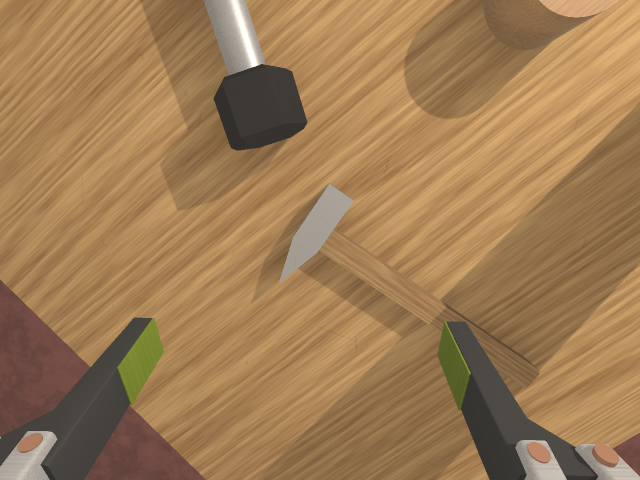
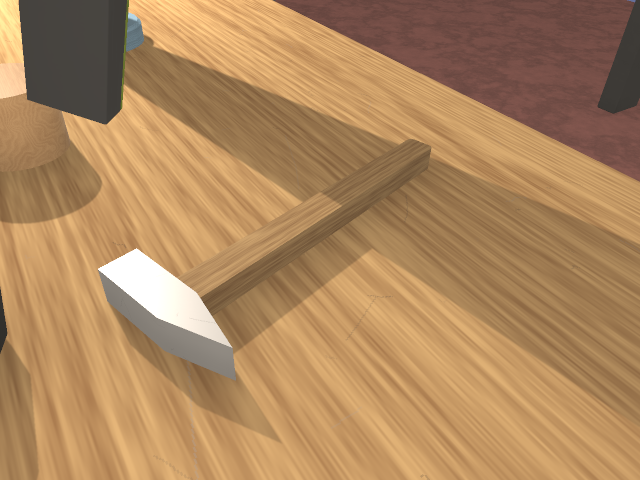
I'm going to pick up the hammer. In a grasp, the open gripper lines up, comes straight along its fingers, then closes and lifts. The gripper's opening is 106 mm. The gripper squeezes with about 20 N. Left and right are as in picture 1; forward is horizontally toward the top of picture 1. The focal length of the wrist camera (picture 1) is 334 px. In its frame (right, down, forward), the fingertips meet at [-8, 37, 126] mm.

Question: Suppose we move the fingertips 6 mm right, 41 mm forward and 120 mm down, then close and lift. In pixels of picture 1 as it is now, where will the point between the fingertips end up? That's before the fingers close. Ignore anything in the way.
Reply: [320, 202]

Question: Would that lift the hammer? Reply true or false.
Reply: true

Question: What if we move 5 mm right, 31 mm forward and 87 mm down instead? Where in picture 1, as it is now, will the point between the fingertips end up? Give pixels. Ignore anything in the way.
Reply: [317, 221]

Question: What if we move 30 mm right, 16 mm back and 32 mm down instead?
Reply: [366, 336]

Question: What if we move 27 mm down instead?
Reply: [303, 308]

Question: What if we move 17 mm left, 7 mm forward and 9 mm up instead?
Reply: [246, 328]

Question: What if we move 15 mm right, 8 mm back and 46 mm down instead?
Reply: [334, 308]

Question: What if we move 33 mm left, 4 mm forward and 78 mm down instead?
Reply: [254, 268]

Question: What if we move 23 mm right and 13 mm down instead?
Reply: [357, 322]

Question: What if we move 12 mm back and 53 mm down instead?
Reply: [307, 311]
